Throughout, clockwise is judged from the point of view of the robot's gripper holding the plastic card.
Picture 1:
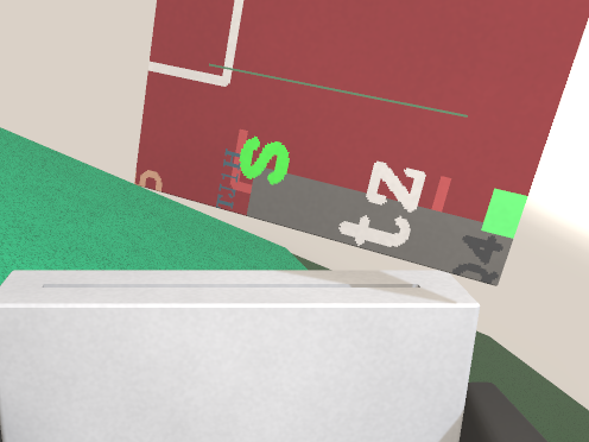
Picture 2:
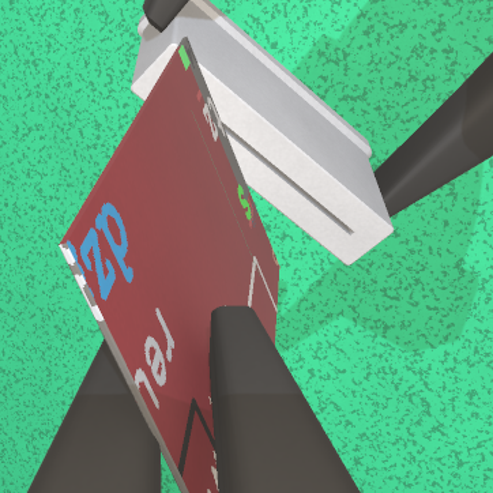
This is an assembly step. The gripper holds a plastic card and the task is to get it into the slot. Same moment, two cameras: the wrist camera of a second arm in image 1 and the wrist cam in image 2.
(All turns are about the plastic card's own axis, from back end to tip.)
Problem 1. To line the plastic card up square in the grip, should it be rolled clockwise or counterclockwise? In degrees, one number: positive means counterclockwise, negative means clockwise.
-23
